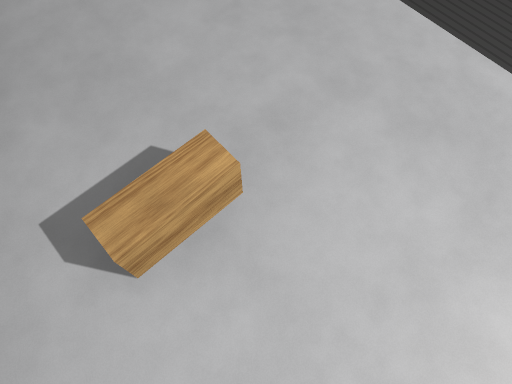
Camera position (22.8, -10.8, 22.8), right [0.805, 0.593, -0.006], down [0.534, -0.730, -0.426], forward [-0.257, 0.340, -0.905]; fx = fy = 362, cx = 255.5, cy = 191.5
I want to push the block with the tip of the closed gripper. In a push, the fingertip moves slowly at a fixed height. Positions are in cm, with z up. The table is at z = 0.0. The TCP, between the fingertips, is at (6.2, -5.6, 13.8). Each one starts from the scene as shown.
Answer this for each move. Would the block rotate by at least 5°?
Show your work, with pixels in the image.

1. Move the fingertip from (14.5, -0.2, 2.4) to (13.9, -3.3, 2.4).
Center of mass: (171, 204)
Path: (251, 139) to (214, 167)
The line of the push goes through the center of mass.
That leaves almost no lever to turn it.
Answer: No

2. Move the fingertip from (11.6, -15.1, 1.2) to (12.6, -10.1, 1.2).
Center of mass: (171, 204)
Path: (58, 300) to (130, 244)
The line of the push goes through the center of mass.
That leaves almost no lever to turn it.
Answer: No
